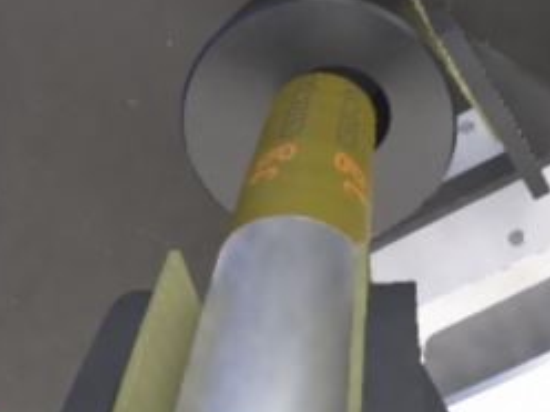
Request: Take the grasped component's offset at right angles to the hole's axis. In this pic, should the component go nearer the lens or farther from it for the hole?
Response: Nearer
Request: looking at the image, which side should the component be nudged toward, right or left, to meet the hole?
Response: right
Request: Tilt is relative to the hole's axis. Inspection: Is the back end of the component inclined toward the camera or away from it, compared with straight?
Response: The back end is inclined 6° away from the camera.
